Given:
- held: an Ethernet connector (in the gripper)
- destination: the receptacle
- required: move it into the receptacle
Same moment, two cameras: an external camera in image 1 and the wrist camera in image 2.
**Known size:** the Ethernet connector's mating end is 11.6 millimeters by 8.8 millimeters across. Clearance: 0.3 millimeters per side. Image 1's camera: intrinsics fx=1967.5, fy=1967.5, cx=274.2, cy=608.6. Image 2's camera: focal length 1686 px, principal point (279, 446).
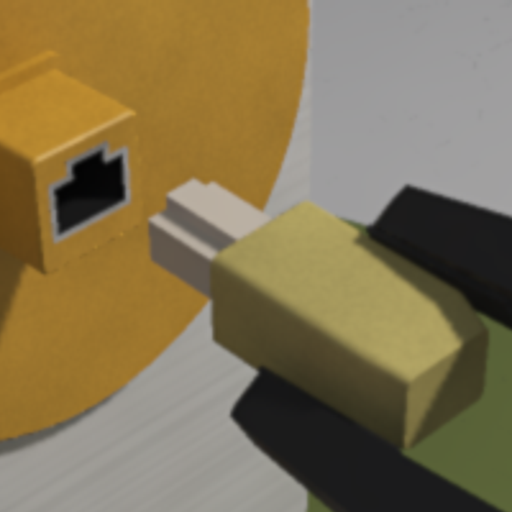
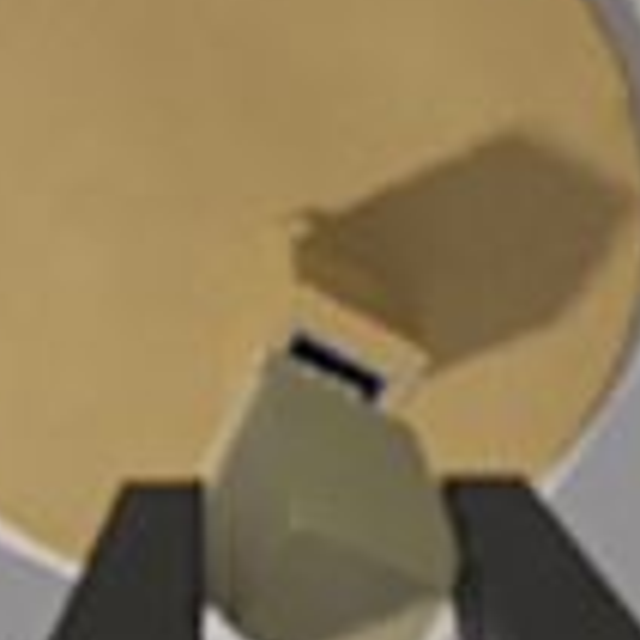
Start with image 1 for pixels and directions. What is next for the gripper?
Tilt the Ethernet connector's rear end 2° up in the image, pivoting on its tip. Roll it 3° clockwise, as seen from its rear end. Move the Ethernet connector 3.0 mm down in the image and 4.6 mm closer to the camera. Then guide it straight in.
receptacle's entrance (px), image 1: (90, 194)
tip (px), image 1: (180, 220)
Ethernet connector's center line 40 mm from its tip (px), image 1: (400, 360)
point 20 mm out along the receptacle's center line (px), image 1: (193, 253)
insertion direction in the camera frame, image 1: [-0.71, -0.49, 0.50]
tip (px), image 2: (296, 393)
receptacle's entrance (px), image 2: (327, 381)
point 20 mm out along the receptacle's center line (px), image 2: (338, 458)
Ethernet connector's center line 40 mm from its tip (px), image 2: (332, 570)
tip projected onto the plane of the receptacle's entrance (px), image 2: (292, 351)
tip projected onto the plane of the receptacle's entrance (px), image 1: (120, 186)
